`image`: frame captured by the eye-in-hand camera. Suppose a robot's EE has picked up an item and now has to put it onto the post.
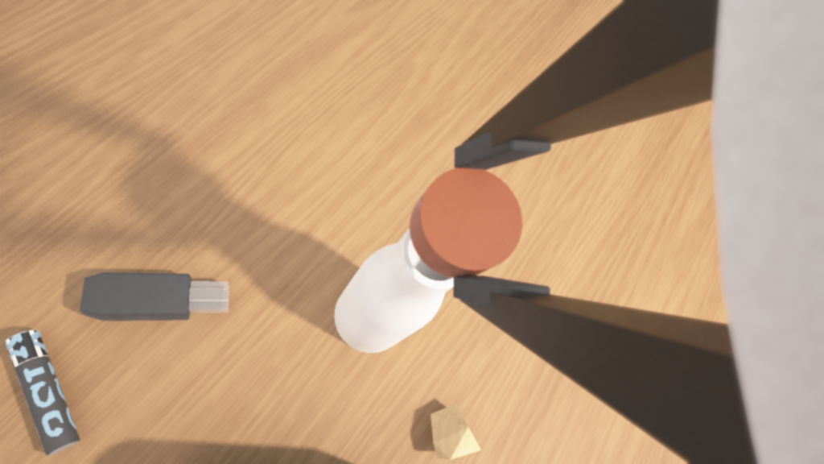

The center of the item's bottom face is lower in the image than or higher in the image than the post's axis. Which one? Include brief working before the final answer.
Leading end at [456, 230], post at [437, 252]
Gap along the axis ≈ 15.5 mm
Pushed straight on, it lands at [437, 248]
Its miss has a component of 3.7 px up in the image
Scale that way ≈ 3.08 px/mm
Offset = 3.7 / 3.08 = 1.2 mm
=> Higher
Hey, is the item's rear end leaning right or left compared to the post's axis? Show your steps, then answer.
Leading end at [456, 230]
10 mm back along its center line: [468, 221]
If it were straight, that would be at [470, 216]
The difference has a component of 2.7 px left
At about 3.56 px/mm, that's 2.7 / 3.56 = 0.8 mm
Its rear end leans asin(0.8 / 10) = 5° that way, so its leading end points right
=> Left
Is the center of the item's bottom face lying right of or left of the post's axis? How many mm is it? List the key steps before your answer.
Leading end at [456, 230], post at [437, 252]
Gap along the axis ≈ 15.5 mm
Pushed straight on, it lands at [437, 248]
Its miss has a component of 0.7 px right
Scale that way ≈ 3.1 px/mm
Offset = 0.7 / 3.1 = 0.2 mm
=> Right, 0.2 mm
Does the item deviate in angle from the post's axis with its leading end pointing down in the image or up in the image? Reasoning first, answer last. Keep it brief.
Leading end at [456, 230]
10 mm back along its center line: [468, 221]
If it were straight, that would be at [470, 216]
The difference has a component of 4.7 px down in the image
At about 3.51 px/mm, that's 4.7 / 3.51 = 1.3 mm
Its rear end leans asin(1.3 / 10) = 7° that way, so its leading end points up in the image
=> Up
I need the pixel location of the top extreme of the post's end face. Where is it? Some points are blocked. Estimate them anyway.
[436, 219]
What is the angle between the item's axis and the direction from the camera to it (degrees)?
23°
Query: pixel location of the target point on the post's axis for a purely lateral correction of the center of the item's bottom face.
[455, 234]
